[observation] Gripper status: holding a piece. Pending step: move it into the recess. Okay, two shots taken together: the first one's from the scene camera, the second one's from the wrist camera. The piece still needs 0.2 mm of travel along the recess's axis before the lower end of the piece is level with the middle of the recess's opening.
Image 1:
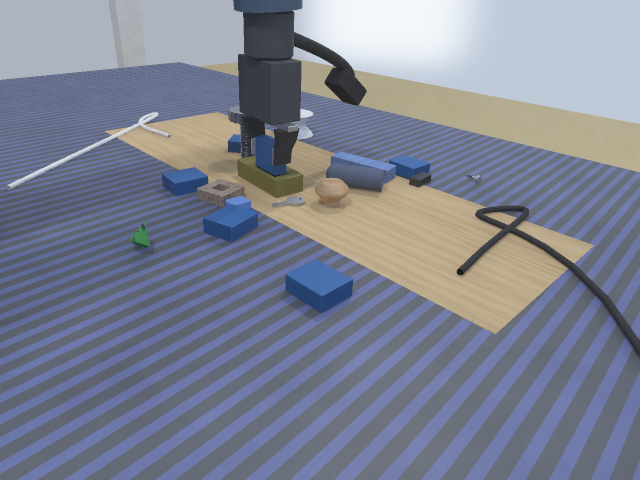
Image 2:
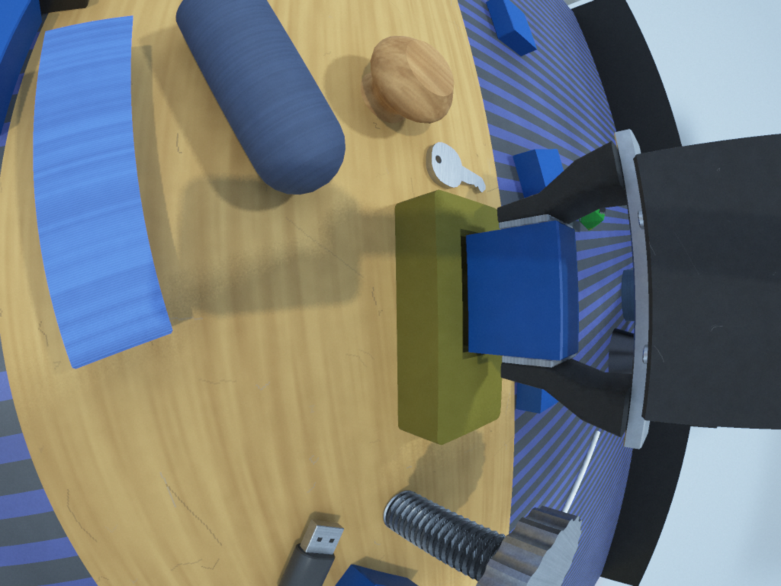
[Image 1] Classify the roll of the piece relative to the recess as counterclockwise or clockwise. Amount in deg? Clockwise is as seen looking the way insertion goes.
0°
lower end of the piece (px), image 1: [271, 169]
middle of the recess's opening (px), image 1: [270, 169]
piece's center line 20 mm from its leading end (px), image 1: [270, 153]
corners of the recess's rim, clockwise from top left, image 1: [255, 165], [267, 163], [287, 173], [275, 176]
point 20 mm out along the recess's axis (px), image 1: [270, 153]
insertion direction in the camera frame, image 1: [-0.05, 0.88, 0.48]
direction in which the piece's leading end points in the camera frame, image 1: [-0.05, 0.88, 0.48]
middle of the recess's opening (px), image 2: [479, 293]
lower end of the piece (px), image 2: [479, 293]
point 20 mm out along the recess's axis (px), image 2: [526, 292]
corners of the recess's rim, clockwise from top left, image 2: [463, 234], [489, 240], [492, 347], [466, 353]
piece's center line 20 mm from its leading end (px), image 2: [526, 291]
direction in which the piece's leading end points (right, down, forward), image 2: [-0.64, 0.03, 0.77]
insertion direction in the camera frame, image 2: [-0.64, 0.03, 0.77]
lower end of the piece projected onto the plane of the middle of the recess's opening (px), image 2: [479, 293]
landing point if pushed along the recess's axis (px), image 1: [271, 169]
